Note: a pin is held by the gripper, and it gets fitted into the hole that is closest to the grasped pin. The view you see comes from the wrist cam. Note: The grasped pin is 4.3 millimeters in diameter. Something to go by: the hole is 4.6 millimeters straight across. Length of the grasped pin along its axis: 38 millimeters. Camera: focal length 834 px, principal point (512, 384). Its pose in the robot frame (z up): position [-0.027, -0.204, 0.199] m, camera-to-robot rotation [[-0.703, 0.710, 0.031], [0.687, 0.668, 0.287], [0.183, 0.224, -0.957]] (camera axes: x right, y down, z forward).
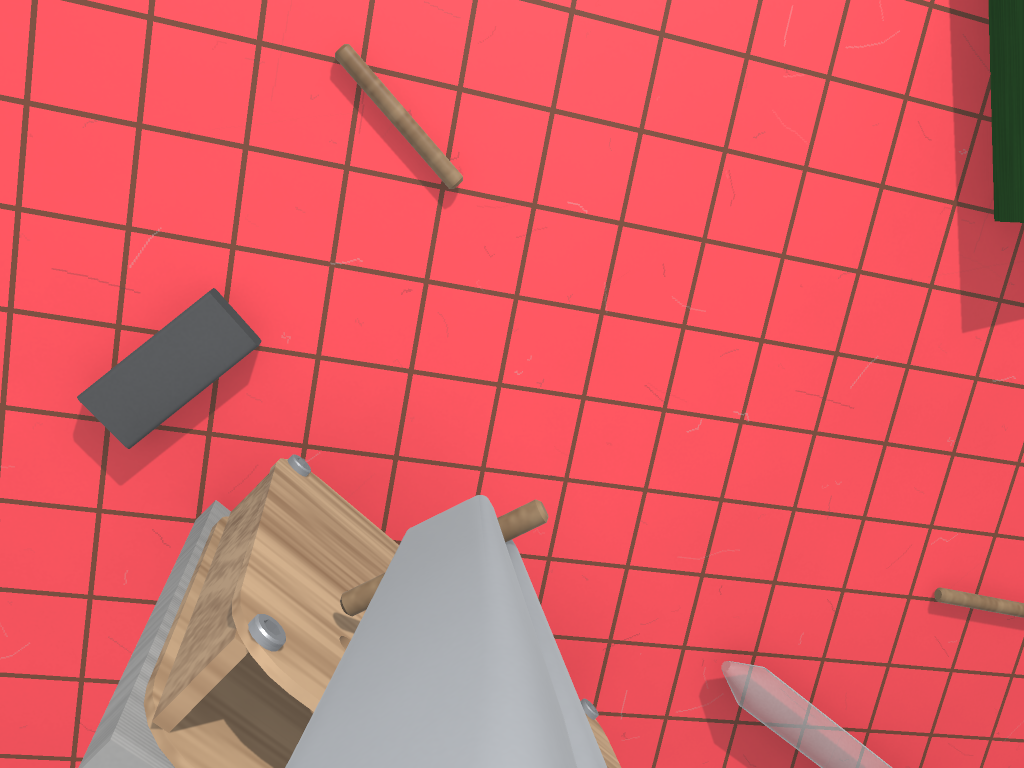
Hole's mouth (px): (349, 646)
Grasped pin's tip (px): (344, 606)
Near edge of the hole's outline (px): (346, 650)
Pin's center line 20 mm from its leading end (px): (447, 556)
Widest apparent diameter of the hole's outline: 27 px
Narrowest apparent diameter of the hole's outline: 10 px
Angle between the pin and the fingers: 90.0 degrees
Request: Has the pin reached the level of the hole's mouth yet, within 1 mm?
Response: No
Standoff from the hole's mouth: 3.7 mm
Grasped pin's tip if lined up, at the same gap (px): (364, 631)
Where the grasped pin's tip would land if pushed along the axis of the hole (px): (329, 621)
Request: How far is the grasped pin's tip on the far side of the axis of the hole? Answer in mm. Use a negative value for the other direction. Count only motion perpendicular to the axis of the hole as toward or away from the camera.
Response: +1.4
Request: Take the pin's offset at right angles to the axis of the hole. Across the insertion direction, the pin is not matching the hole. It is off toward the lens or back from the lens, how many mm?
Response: Back from the lens, 1.4 mm.
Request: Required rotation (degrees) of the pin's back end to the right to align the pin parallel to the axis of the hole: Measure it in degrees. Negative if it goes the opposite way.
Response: -18.7
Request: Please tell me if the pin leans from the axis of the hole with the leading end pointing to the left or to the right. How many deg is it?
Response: 18.7 degrees left
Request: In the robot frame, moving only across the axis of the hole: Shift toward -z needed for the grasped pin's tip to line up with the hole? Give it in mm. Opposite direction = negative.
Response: -3.2
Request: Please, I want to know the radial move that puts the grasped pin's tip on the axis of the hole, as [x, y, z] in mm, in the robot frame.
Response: [0.0, 4.6, 3.2]
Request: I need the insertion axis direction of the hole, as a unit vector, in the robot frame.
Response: [1.00, 0.00, 0.00]
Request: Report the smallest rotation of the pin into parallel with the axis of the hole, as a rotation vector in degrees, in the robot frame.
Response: [0, -9, 17]
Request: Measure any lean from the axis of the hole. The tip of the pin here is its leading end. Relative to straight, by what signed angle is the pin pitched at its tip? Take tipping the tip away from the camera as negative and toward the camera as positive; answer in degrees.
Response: -2.7°
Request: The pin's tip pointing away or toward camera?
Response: away
